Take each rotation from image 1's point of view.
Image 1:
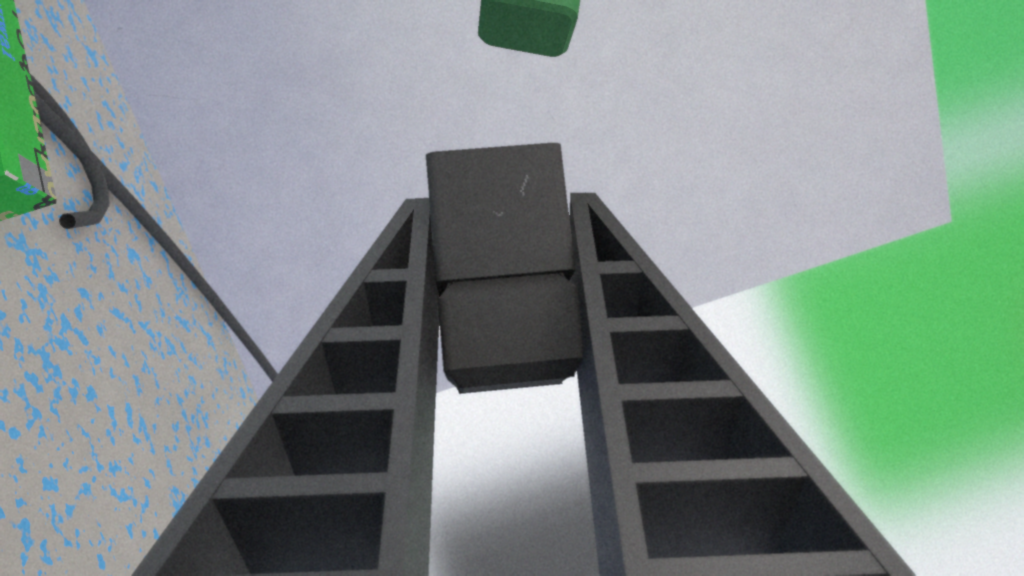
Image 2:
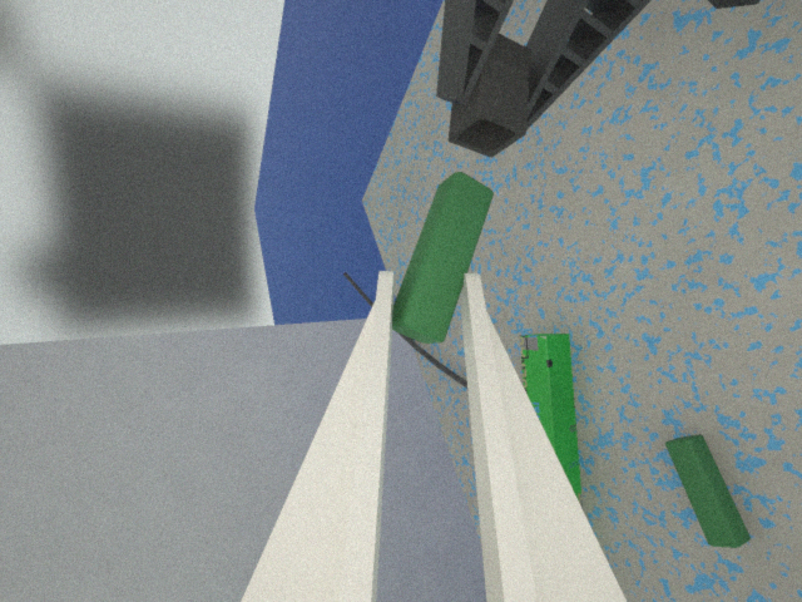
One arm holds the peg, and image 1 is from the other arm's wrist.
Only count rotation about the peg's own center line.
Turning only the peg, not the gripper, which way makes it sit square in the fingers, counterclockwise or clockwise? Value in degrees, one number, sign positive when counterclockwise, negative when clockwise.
-24
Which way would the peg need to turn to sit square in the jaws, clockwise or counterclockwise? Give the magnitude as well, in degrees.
24 degrees clockwise
